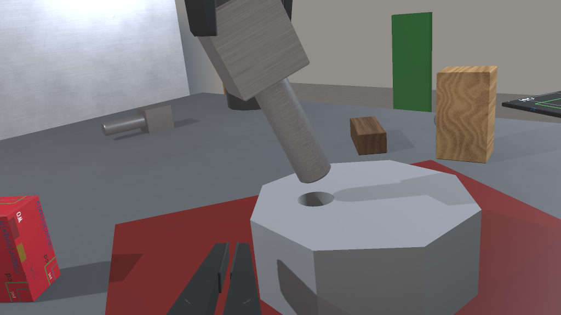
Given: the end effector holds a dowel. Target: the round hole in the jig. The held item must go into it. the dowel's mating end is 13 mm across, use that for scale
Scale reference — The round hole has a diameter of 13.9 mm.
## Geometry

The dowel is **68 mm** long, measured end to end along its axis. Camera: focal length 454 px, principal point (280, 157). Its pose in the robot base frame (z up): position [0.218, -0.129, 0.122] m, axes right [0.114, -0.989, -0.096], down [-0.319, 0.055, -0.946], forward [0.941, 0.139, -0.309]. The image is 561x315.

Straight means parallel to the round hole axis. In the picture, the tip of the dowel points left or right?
right

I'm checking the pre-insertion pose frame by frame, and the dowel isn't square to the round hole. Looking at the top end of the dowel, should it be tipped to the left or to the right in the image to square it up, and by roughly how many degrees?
To the right, about 21°

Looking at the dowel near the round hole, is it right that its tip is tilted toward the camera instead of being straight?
No

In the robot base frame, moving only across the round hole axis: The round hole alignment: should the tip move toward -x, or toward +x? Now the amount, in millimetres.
+x, 0.1 mm

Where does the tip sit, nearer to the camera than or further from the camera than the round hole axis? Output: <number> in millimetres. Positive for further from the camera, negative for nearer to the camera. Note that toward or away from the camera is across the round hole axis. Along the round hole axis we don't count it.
-0.1

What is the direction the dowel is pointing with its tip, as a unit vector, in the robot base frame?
[0.12, -0.34, -0.93]

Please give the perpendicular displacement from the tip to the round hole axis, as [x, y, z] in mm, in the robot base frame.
[0.1, 0.8, 0.0]

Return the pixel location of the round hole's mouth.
(315, 198)

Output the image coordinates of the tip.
(315, 174)

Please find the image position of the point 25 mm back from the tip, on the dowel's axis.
(286, 117)

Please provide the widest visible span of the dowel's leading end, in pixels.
30 px

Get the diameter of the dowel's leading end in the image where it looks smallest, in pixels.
13 px

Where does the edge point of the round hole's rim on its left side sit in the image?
(297, 200)

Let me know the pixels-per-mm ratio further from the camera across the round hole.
1.1

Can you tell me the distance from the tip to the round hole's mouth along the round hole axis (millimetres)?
9.9 mm

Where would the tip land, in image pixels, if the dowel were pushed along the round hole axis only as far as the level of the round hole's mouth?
(317, 198)
